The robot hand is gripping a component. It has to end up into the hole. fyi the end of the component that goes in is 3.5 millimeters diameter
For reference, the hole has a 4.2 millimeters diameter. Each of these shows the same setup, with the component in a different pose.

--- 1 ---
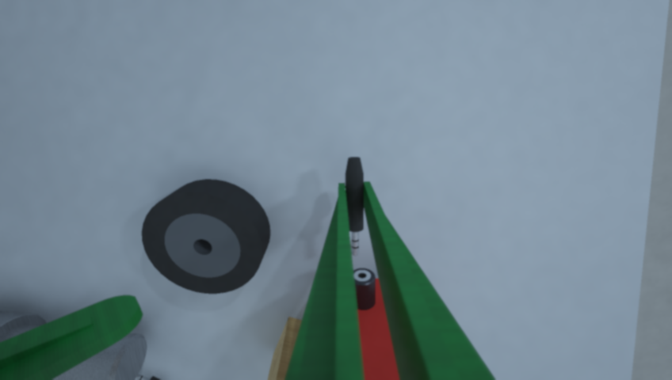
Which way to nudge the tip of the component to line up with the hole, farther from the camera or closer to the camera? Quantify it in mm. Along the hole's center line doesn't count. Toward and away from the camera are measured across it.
6 mm closer
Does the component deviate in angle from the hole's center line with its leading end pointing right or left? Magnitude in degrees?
1 degree left
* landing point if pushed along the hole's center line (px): (355, 268)
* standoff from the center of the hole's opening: 8 mm

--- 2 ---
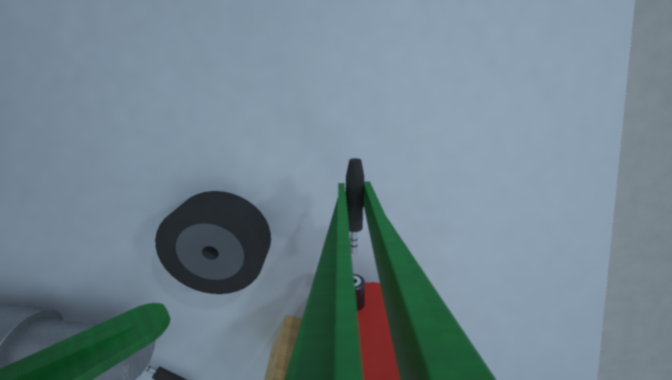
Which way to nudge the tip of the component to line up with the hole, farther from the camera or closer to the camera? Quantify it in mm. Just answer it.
3 mm farther
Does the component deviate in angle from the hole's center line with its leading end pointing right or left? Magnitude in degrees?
2 degrees left
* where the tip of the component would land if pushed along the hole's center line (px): (354, 284)
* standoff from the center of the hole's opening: 20 mm

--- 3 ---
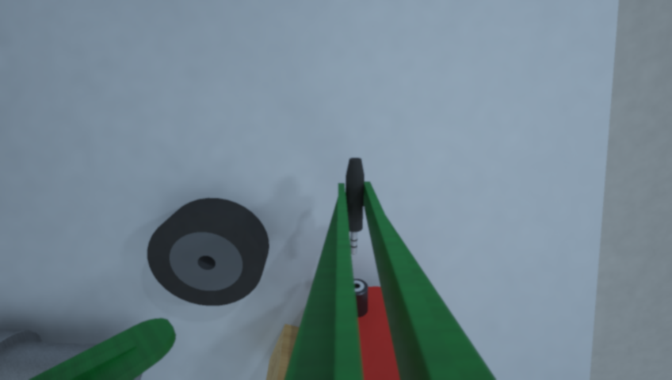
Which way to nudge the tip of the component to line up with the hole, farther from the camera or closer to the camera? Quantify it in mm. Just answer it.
1 mm farther
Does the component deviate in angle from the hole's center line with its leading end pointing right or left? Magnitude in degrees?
2 degrees left
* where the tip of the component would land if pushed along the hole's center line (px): (354, 287)
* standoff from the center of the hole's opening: 21 mm

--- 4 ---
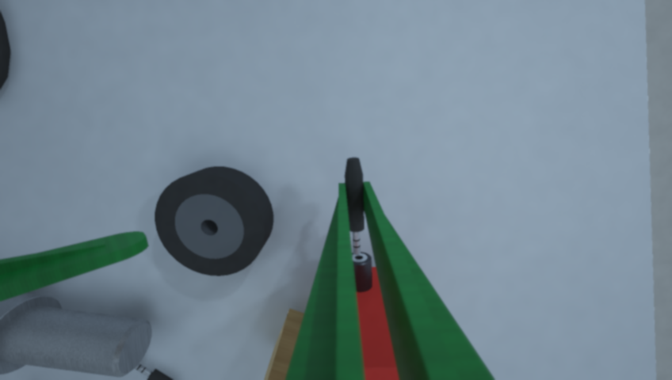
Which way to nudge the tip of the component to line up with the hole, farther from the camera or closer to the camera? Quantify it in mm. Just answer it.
0 mm
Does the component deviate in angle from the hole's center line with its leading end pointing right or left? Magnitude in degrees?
0 degrees
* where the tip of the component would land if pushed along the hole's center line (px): (357, 257)
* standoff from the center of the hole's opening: 2 mm

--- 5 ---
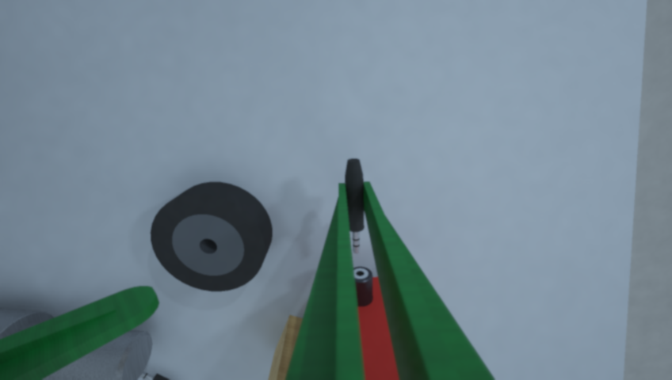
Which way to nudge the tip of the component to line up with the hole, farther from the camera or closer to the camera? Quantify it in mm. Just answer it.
3 mm closer
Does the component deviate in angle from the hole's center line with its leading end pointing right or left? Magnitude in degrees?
0 degrees
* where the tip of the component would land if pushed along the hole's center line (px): (357, 270)
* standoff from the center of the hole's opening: 11 mm

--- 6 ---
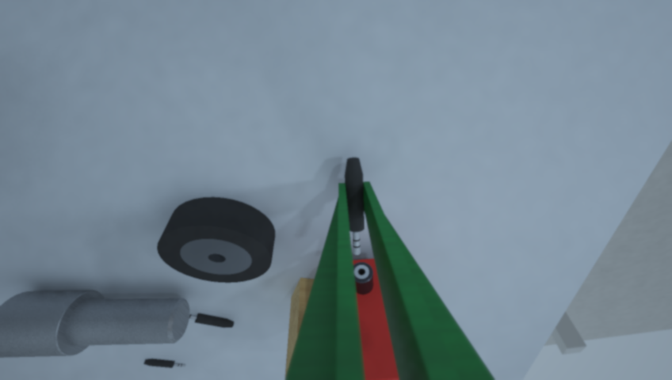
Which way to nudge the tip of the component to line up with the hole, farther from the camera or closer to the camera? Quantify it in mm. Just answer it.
1 mm farther
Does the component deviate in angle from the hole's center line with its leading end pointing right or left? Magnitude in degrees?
3 degrees left
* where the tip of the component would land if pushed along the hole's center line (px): (359, 273)
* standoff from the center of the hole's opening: 20 mm

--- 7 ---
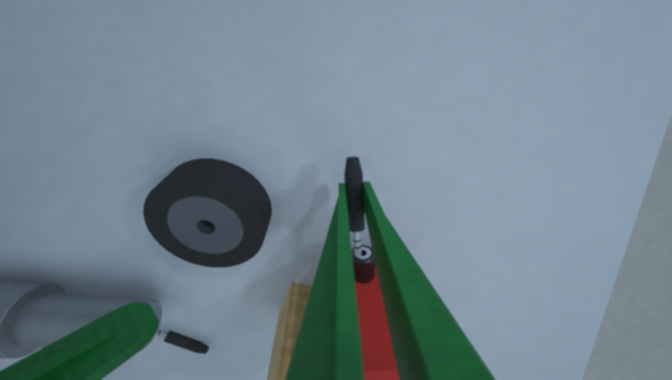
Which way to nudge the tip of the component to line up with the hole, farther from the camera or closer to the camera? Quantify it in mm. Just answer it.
3 mm farther
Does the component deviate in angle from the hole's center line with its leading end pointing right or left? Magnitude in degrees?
2 degrees right
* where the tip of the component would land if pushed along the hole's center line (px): (357, 256)
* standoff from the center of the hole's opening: 2 mm

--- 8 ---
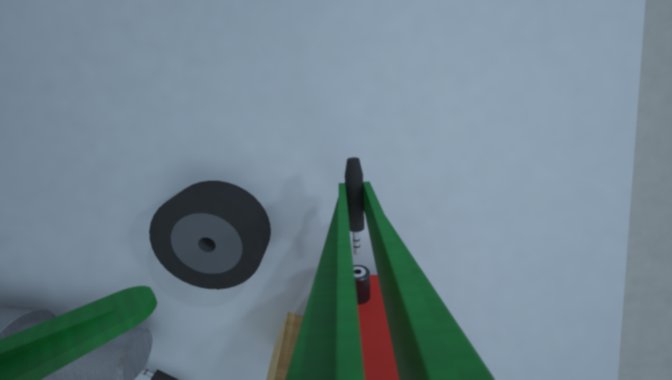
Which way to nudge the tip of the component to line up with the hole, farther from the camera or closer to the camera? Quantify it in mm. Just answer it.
0 mm
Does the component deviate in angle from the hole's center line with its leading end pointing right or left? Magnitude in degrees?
0 degrees
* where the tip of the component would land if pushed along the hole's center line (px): (357, 271)
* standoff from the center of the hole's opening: 11 mm
